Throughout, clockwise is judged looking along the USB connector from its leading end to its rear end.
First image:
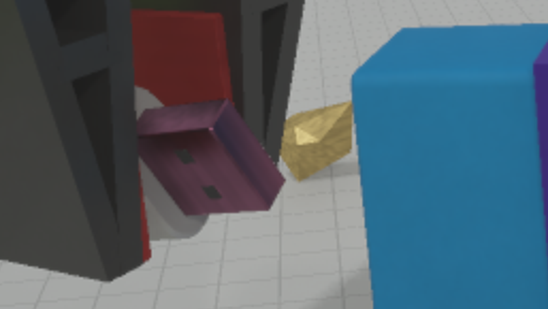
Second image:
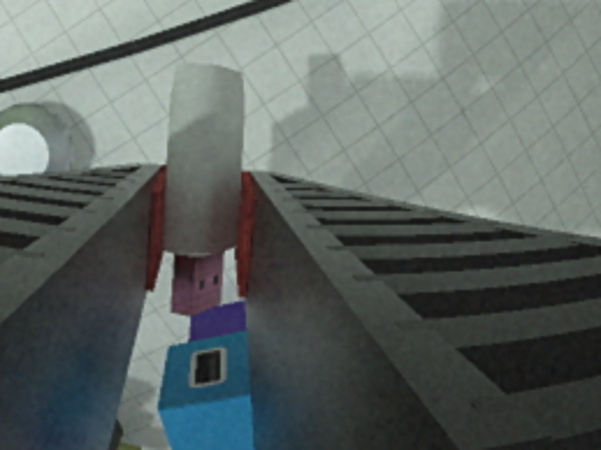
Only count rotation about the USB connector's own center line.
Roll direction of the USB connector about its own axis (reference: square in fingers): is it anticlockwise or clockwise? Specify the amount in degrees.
anticlockwise, 28 degrees
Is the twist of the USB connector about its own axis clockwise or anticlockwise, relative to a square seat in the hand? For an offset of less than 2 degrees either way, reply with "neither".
anticlockwise
